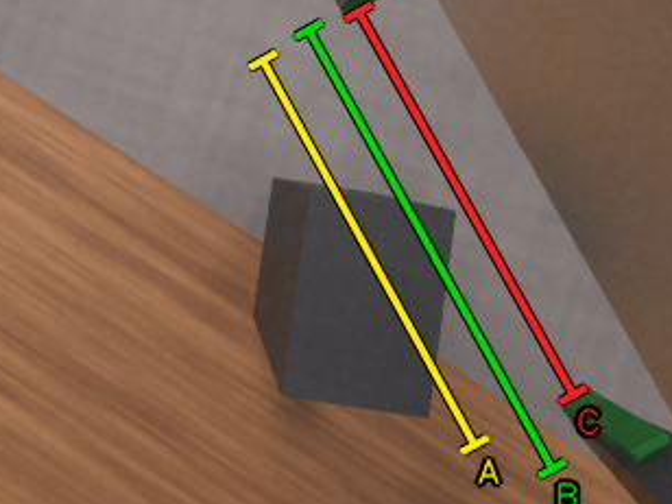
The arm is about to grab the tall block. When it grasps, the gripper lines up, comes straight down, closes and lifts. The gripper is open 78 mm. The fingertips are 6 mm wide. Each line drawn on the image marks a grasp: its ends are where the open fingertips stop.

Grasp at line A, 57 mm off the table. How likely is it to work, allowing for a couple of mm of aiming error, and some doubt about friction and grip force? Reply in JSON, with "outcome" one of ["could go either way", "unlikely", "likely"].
{"outcome": "unlikely"}
